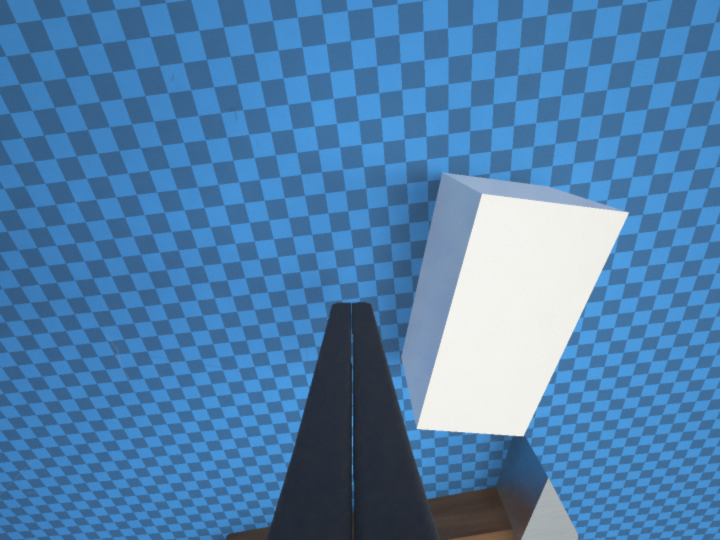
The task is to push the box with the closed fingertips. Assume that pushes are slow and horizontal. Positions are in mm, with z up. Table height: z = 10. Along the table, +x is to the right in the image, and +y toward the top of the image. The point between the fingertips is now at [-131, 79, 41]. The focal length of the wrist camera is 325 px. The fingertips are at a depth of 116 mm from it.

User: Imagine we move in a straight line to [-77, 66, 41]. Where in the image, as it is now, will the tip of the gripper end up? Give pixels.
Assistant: [494, 333]

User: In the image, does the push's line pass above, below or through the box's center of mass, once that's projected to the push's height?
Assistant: Below it

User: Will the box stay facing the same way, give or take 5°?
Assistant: No
